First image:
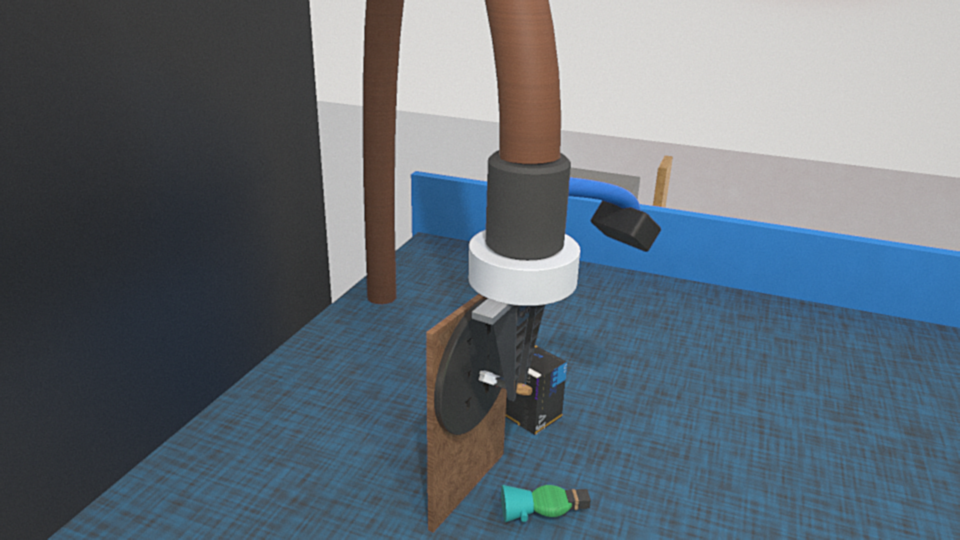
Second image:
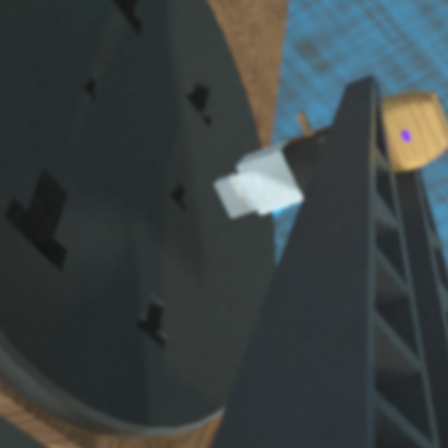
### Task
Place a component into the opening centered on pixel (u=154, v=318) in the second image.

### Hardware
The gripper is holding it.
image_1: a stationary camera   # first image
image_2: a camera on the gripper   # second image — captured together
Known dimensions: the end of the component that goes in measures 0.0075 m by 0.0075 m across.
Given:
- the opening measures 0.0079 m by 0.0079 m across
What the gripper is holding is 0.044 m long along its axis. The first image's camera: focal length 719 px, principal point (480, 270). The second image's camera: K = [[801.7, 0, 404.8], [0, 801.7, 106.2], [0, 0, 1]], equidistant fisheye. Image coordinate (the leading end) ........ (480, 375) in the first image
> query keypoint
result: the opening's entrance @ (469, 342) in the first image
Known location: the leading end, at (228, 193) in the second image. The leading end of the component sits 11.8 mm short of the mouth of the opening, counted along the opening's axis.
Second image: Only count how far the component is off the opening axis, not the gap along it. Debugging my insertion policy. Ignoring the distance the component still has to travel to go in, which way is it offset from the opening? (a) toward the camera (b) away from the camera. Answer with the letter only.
b
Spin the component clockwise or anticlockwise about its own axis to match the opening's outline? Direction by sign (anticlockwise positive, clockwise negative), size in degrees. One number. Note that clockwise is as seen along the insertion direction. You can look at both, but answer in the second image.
26
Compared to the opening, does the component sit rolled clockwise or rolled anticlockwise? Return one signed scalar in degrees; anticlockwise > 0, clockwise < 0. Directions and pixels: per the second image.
-26
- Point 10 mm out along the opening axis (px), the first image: (480, 346)
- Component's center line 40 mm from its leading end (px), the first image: (524, 390)
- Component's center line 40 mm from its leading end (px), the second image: (420, 125)
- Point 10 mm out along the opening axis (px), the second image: (201, 307)
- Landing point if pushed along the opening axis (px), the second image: (178, 209)
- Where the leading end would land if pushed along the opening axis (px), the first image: (468, 370)
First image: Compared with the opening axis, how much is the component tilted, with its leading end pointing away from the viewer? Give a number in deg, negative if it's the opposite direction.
-2
